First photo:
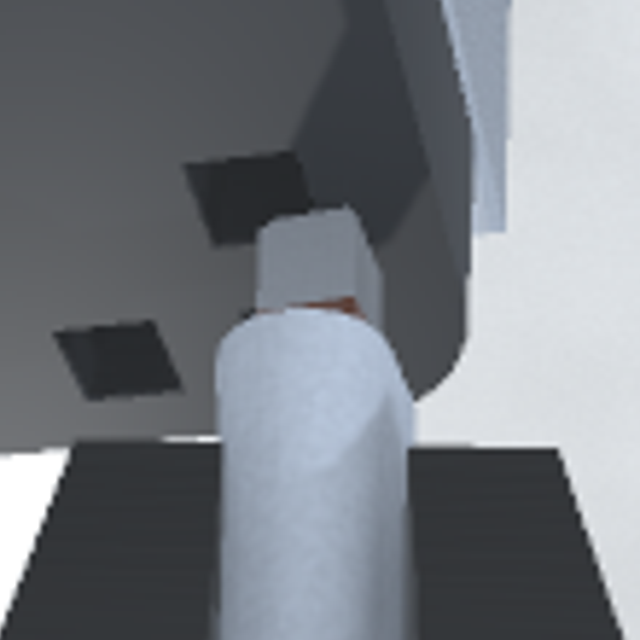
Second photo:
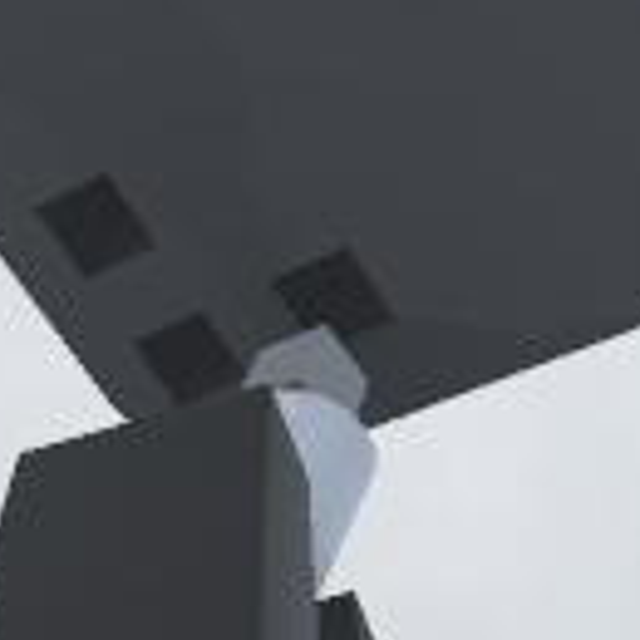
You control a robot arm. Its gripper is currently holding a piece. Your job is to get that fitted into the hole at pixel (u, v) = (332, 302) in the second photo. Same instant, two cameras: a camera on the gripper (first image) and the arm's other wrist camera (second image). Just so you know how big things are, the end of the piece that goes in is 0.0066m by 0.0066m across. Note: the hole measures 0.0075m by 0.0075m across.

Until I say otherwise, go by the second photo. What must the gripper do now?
Tilt the piece's rear end 3° right and 7° closer to the camera, pivoting on its tip. Roll it 2° clockwise, as seen from its rear end. Shift the piece 5 mm closer to the camera. Then slide it straight in.
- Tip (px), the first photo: (321, 237)
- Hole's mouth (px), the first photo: (253, 200)
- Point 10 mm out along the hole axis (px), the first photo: (237, 308)
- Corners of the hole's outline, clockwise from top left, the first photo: (184, 166), (293, 152), (320, 234), (215, 246)
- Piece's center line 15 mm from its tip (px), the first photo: (318, 421)
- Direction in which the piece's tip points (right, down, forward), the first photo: [0.01, -0.80, 0.60]
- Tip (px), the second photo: (318, 357)
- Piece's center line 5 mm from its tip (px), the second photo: (301, 396)
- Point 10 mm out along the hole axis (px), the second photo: (307, 370)
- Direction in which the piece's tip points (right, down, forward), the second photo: [0.30, -0.63, 0.72]
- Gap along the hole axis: 1 mm
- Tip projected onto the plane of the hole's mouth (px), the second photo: (319, 354)
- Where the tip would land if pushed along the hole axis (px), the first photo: (322, 232)
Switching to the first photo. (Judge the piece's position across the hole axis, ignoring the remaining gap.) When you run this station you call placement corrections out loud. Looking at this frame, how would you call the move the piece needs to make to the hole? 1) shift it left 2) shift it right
1
